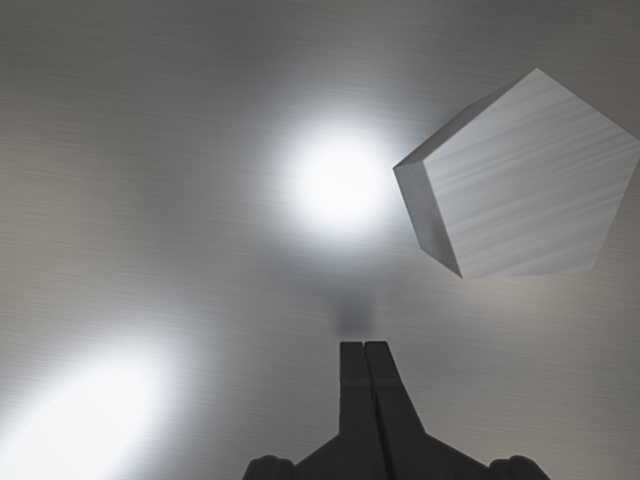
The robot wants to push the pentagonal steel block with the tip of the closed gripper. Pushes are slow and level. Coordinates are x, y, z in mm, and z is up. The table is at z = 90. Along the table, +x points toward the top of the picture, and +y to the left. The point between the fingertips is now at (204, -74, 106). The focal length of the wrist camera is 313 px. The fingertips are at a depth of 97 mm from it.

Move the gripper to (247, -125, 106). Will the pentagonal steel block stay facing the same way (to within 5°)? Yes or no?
No

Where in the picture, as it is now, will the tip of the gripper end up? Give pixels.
(550, 227)

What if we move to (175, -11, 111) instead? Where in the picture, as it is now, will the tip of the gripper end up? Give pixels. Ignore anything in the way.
(161, 453)

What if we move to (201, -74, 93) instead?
(358, 349)
